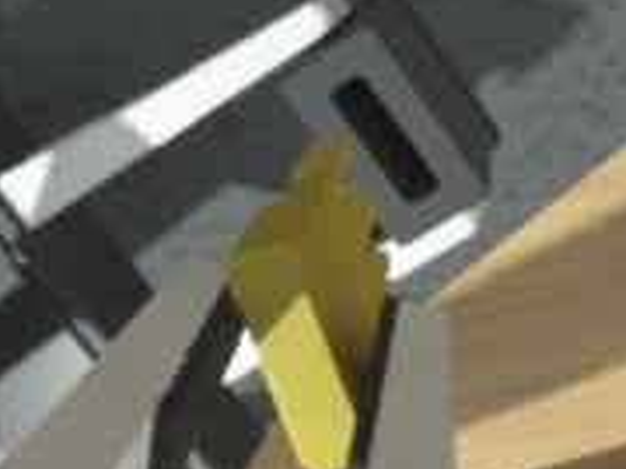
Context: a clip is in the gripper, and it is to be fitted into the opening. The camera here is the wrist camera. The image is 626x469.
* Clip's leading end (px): [351, 204]
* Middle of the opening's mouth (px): [384, 140]
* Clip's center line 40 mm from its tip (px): [307, 344]
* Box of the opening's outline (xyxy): [325, 70, 443, 208]
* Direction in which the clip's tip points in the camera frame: [0.11, -0.28, 0.95]
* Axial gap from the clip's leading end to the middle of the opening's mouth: 26.2 mm
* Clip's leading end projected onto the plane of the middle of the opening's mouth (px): [373, 147]
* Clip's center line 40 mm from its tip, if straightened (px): [296, 339]
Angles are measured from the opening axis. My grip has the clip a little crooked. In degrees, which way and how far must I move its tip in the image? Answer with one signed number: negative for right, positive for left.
-2.0°
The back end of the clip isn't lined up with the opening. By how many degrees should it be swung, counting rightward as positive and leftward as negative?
-2.0°
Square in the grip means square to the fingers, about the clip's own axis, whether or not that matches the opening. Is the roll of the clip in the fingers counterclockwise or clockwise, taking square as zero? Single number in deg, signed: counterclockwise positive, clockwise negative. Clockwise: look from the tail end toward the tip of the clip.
28.6
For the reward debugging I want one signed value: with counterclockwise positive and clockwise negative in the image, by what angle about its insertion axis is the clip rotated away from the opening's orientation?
-16.7°
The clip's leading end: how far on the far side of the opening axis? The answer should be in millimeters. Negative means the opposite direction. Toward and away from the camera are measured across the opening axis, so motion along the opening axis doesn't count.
2.0
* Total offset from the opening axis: 2.4 mm
